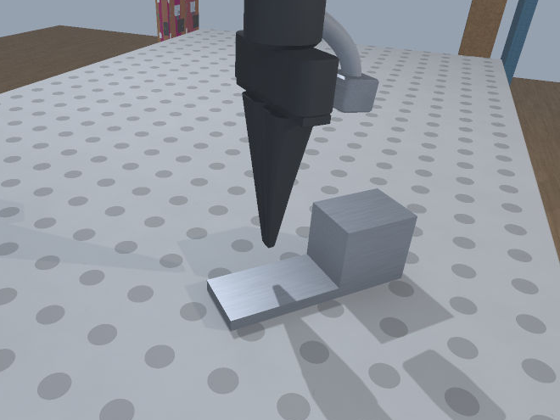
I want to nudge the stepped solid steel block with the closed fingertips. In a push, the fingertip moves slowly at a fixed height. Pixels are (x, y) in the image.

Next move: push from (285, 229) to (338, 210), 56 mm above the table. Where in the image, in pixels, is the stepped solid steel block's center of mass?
(342, 249)

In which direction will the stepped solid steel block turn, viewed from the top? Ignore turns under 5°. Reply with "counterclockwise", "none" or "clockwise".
clockwise
